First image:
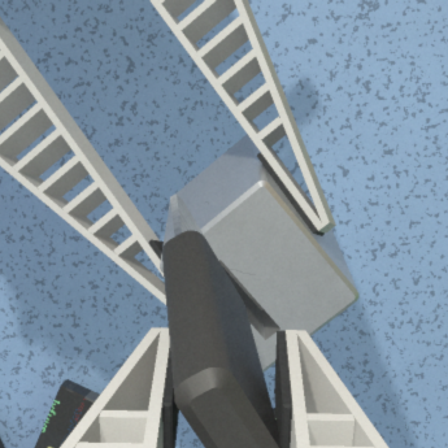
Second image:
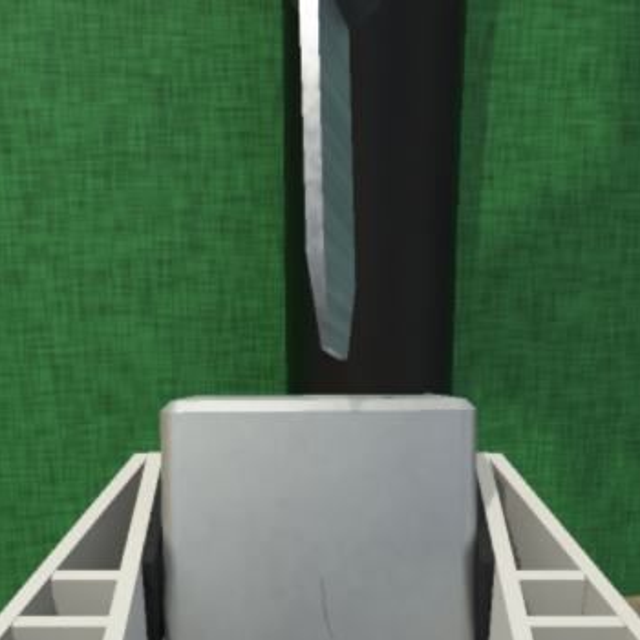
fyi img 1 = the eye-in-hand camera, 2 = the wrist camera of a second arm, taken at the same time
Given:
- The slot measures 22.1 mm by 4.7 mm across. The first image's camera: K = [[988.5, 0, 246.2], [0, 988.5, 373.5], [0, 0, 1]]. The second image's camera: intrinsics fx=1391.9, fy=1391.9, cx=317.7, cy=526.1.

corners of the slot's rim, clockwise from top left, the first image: [205, 272], [220, 259], [280, 328], [265, 340]
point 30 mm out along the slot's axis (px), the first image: [247, 349]

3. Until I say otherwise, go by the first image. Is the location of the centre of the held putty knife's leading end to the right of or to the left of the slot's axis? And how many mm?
left, 11 mm

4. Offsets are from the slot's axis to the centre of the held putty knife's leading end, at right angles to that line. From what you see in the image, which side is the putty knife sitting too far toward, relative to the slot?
The left
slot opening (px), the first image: [243, 300]
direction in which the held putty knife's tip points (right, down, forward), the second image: [0.03, 1.00, 0.01]
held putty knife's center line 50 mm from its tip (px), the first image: [209, 311]
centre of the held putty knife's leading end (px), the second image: [334, 354]
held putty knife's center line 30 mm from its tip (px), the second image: [326, 42]
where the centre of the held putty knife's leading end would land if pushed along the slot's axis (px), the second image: [335, 400]

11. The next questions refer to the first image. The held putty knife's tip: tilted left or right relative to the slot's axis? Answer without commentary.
left

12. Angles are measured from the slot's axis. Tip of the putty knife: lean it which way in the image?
Right

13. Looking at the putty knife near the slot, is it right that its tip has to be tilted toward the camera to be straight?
No

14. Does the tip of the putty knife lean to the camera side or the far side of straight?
It leans to the camera side, by 4°.

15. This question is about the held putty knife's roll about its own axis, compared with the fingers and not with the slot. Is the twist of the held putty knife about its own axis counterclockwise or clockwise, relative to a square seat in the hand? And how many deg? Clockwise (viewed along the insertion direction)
counterclockwise, 30 degrees
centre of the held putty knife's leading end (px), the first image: [193, 220]
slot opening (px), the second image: [367, 396]

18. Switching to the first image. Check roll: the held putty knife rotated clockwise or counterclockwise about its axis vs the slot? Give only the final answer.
clockwise

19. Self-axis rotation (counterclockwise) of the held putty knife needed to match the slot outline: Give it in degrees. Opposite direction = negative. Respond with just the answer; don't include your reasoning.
11
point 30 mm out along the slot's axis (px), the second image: [366, 125]
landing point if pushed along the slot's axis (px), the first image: [193, 215]
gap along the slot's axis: 4 mm

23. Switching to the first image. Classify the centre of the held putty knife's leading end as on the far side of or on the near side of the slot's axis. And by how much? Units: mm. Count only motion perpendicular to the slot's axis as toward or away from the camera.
near side, 20 mm

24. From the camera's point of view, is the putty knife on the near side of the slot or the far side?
The near side.

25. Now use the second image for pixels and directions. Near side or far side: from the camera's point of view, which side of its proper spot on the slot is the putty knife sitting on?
Near side

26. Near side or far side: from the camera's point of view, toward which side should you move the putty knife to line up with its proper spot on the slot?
Far side
